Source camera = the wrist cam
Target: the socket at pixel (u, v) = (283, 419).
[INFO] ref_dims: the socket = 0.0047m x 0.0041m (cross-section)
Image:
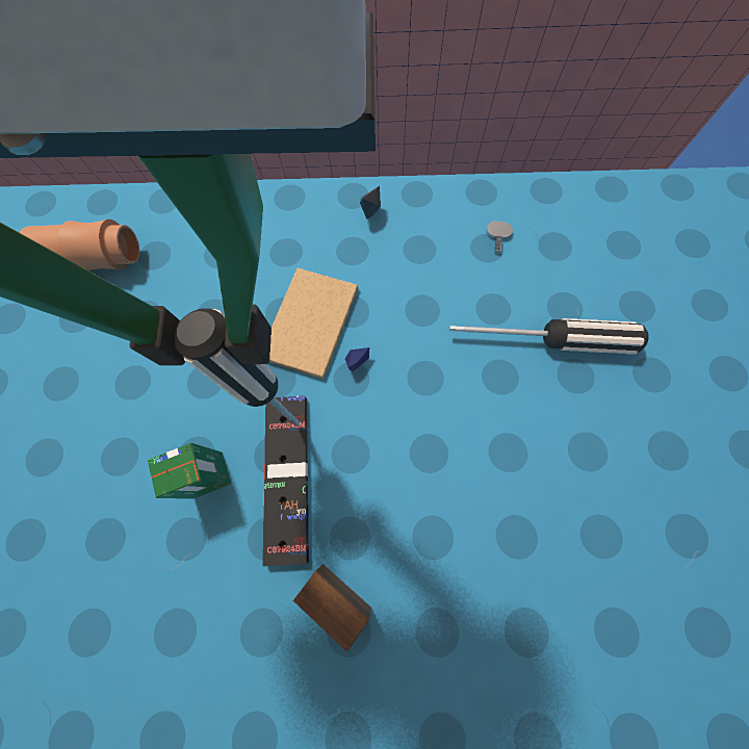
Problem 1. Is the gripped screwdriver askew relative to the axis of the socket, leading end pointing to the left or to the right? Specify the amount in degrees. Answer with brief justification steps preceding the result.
Leading end at (297, 423)
50 mm back along its center line: (271, 399)
If it were straight, that would be at (277, 406)
The difference has a component of 7.0 px to the left
At about 1.91 px/mm, that's 7.0 / 1.91 = 3.7 mm
Its rear end leans asin(3.7 / 50) = 4° that way, so its leading end points to the right
Answer: 4° right

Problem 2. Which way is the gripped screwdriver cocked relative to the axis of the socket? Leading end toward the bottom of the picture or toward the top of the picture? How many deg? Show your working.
Leading end at (297, 423)
50 mm back along its center line: (271, 399)
If it were straight, that would be at (277, 406)
The difference has a component of 7.4 px toward the top of the picture
At about 1.88 px/mm, that's 7.4 / 1.88 = 3.9 mm
Its rear end leans asin(3.9 / 50) = 4° that way, so its leading end points toward the bottom of the picture
Answer: 4° down

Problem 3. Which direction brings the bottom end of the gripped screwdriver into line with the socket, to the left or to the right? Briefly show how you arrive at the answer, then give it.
Leading end at (297, 423), socket at (283, 419)
Gap along the axis ≈ 5.8 mm
Pushed straight in, it lands at (299, 425)
Its miss has a component of 16.5 px to the right
Scale that way ≈ 1.53 px/mm
Offset = 16.5 / 1.53 = 10.8 mm
Answer: left

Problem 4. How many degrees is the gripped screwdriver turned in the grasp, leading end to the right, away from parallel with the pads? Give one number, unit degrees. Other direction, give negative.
+5

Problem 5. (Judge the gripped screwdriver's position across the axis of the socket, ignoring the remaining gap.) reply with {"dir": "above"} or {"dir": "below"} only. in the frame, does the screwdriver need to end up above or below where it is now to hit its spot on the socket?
{"dir": "above"}

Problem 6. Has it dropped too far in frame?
Yes

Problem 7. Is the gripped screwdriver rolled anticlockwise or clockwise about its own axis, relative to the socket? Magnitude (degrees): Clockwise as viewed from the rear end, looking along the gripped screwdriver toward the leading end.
Hard to tell from this view: probably between 21° clockwise and 22° anticlockwise. A closer look or another angle would help.
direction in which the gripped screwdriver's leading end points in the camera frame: [0.10, 0.37, 0.92]
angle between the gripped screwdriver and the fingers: 8°
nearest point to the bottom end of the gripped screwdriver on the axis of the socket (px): (281, 417)
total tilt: 6°
